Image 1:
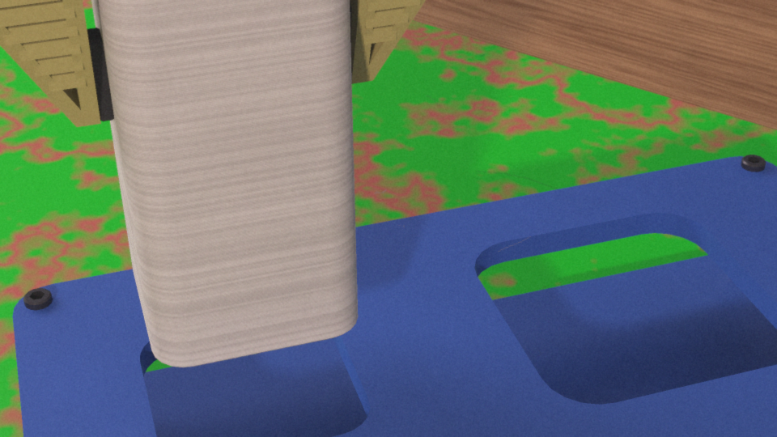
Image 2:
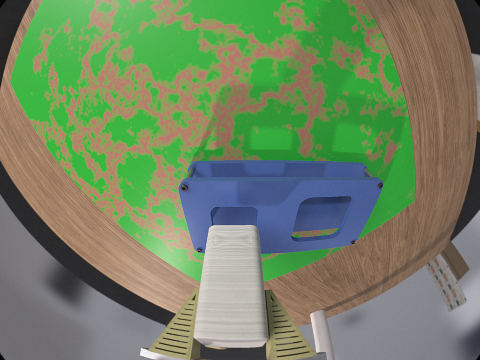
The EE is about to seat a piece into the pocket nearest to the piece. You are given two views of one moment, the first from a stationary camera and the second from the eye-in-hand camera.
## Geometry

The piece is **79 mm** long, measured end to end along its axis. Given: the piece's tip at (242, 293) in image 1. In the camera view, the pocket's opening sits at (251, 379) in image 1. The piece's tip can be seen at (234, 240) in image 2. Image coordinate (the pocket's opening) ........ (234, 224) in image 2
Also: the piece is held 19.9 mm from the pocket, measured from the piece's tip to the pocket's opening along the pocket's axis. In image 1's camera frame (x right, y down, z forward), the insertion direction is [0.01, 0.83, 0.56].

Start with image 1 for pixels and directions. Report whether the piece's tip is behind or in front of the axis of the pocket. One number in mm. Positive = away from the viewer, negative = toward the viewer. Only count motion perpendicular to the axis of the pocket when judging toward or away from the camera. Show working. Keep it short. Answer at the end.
Image 1: tip at (242, 293), pocket at (251, 379)
Image 2: tip at (234, 240), pocket at (234, 224)
Let g be the gap along the axis, d the offset away from image 1's camera, and s the offset to the right in image 1
s ≈ -0.1 mm
In image 1 it looks 15.9 mm out along the axis: 0.75 g + 0.66 d = 15.9
In image 2 it looks 13.1 mm out along the axis: 0.71 g - 0.7 d + 0.06 s = 13.1
Solving: g = 19.9 mm, d = 1.5 mm
=> 1.5
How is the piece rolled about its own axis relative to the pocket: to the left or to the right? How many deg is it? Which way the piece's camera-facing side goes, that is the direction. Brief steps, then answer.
Across its tip, its midline runs from (147, 311) to (334, 276)
Matched to the pocket, that would run from (147, 311) to (334, 276)
So it's rolled about 0°
=> 0 degrees
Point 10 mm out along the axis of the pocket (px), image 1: (247, 339)
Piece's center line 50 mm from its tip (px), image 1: (219, 48)
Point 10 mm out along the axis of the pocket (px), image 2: (234, 232)
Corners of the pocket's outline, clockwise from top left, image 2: (209, 206), (258, 206), (256, 238), (214, 238)
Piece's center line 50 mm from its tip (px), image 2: (232, 300)
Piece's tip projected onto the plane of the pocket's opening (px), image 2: (234, 223)
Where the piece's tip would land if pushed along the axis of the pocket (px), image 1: (250, 375)
